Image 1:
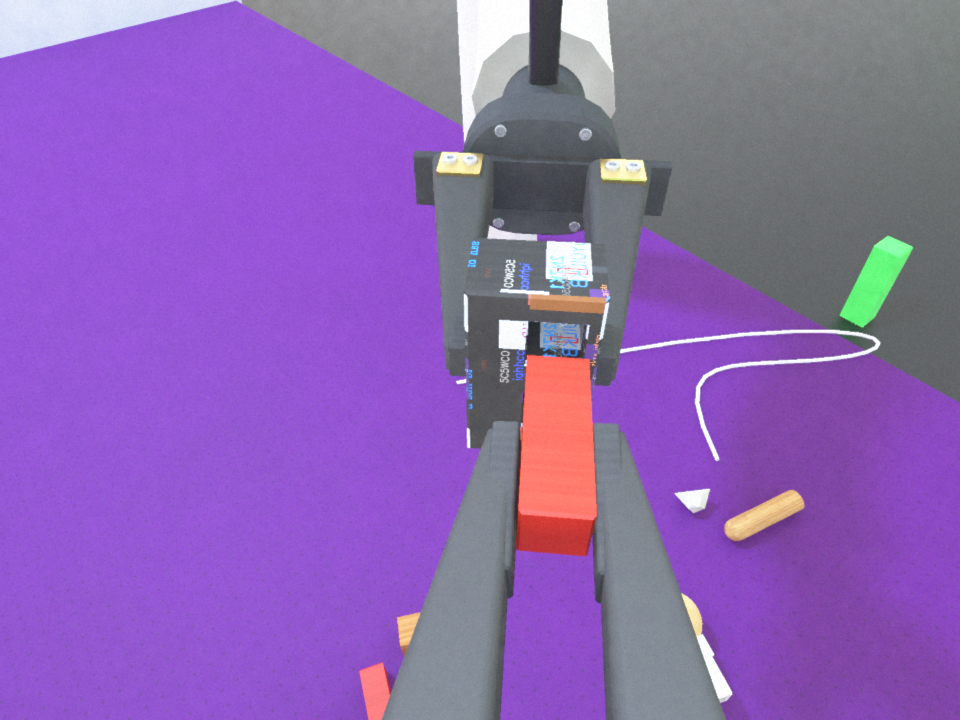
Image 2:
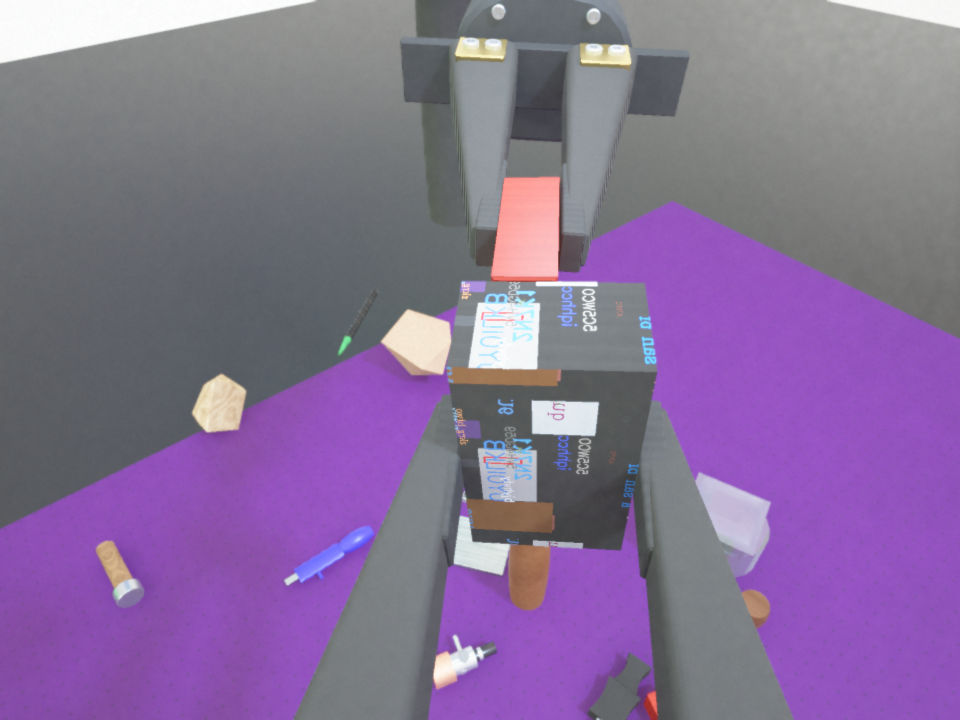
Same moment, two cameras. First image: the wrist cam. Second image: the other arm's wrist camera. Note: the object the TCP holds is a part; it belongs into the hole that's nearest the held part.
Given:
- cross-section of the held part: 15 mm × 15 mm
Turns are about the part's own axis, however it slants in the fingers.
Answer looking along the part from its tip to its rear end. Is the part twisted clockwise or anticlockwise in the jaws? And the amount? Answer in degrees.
4 degrees anticlockwise
